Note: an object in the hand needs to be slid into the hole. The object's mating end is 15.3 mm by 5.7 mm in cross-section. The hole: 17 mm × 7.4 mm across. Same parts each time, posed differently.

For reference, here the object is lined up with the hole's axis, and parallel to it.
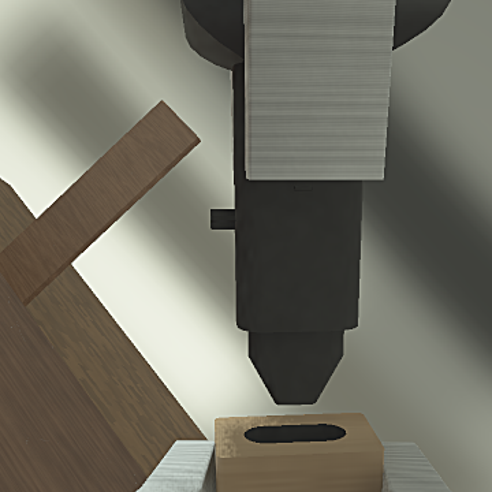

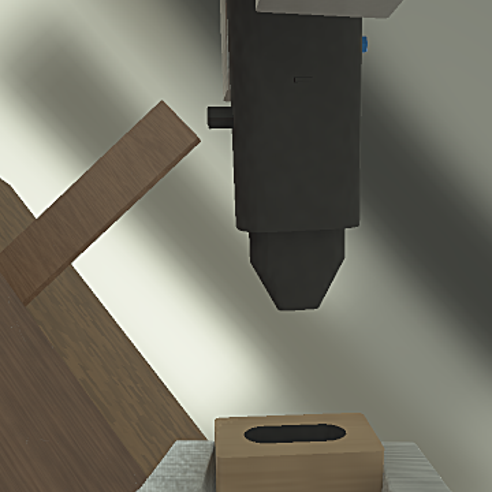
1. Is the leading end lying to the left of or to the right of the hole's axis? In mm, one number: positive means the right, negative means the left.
0
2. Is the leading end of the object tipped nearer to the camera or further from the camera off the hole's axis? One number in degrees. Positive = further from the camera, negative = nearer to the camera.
+2.1
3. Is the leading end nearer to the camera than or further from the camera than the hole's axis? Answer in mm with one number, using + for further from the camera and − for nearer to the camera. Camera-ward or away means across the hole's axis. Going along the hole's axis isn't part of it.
+4
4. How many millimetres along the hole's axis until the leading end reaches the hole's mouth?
20 mm

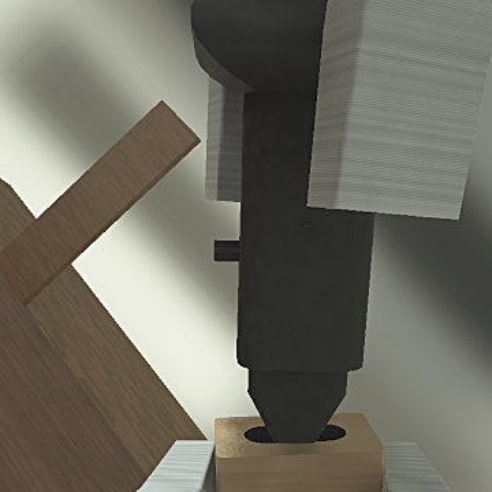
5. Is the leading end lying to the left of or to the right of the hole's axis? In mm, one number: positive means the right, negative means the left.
0
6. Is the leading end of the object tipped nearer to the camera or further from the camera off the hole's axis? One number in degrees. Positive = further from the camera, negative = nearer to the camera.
+0.7
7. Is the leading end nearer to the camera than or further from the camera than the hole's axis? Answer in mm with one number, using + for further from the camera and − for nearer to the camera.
-5
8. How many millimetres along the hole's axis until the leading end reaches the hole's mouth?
1 mm

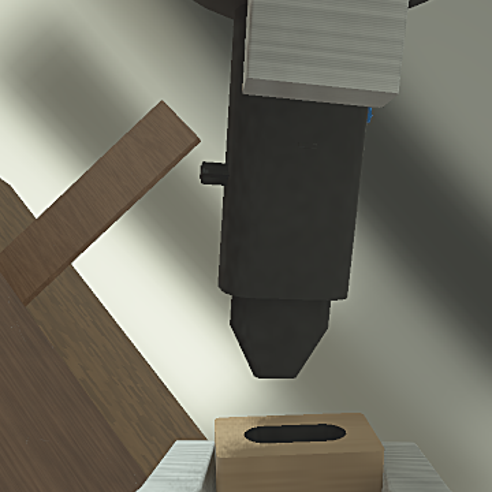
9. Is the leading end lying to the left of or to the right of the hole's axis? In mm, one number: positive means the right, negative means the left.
-3
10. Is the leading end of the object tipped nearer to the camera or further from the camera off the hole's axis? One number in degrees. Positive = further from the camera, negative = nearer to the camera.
-0.4
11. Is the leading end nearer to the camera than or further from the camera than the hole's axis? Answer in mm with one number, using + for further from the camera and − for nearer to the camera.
-5
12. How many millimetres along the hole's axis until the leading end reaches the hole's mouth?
11 mm

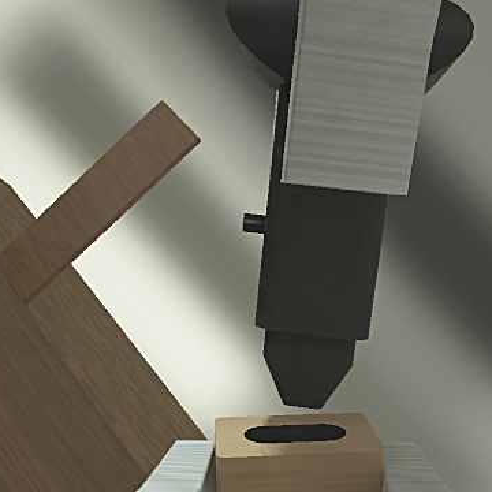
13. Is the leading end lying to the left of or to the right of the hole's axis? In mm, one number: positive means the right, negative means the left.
+1
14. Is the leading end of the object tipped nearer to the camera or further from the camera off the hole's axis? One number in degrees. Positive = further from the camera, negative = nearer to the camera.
-3.9
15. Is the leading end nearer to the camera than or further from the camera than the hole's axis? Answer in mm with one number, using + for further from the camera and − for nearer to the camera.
+5
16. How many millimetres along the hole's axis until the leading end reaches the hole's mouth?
3 mm

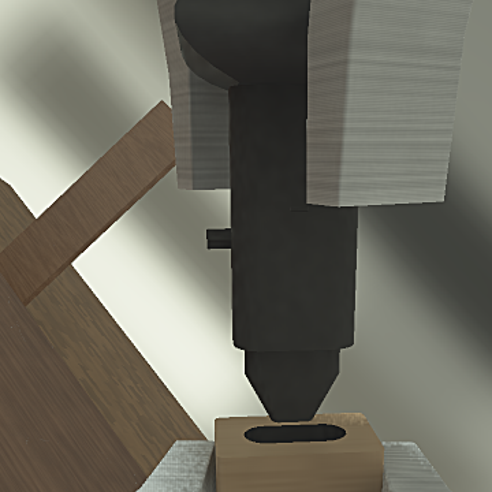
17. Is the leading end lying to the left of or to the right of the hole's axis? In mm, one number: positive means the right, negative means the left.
-1
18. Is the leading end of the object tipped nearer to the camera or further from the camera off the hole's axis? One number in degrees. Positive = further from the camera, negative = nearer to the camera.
0.0
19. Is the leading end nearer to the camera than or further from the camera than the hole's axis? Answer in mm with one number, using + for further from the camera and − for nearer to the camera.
0
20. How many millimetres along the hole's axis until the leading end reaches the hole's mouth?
3 mm
